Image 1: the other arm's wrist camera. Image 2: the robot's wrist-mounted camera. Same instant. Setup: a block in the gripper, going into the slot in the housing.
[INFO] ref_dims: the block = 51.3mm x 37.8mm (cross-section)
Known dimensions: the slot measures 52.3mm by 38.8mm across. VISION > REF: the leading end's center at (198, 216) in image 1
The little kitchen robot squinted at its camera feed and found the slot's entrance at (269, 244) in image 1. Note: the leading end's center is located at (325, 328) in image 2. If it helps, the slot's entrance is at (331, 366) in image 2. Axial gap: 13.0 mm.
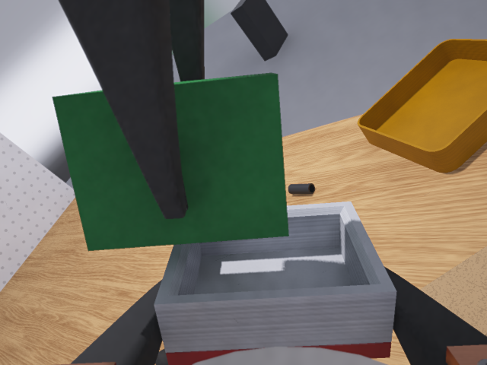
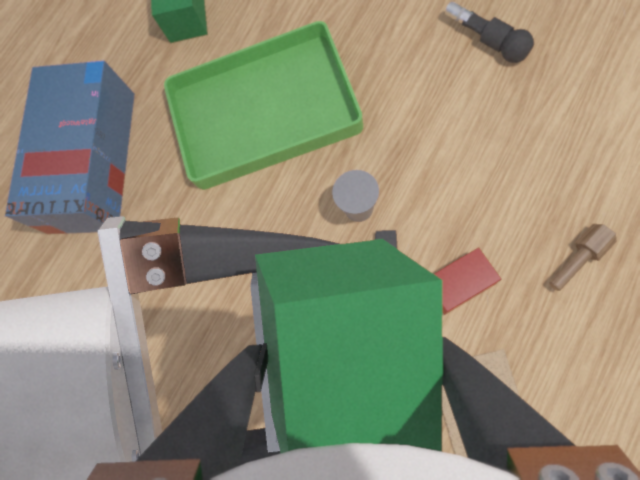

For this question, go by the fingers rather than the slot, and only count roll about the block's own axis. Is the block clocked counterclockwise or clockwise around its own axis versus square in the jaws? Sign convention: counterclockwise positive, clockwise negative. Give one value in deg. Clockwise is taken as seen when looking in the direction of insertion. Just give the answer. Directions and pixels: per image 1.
0
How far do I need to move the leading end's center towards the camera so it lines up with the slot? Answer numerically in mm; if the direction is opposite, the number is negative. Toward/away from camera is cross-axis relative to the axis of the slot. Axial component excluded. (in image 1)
0.0
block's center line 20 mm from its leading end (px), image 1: (188, 150)
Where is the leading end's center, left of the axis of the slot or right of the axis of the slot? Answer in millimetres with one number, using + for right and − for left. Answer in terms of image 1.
-20.7
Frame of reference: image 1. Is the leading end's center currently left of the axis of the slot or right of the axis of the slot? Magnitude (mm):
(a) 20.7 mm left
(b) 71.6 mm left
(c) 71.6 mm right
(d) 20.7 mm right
a
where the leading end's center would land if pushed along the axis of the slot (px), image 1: (203, 252)
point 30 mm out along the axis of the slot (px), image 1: (262, 155)
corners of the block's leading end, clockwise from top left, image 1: (133, 201), (280, 189), (289, 236), (88, 251)
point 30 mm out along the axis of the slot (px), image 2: (343, 420)
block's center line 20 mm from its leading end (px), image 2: (343, 358)
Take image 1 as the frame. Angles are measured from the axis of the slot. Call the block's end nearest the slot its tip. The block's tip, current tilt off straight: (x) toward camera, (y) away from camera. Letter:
x
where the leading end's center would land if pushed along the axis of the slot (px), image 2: (321, 310)
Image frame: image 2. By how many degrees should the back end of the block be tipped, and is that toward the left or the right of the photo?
8°, toward the left.
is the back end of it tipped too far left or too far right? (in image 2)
right
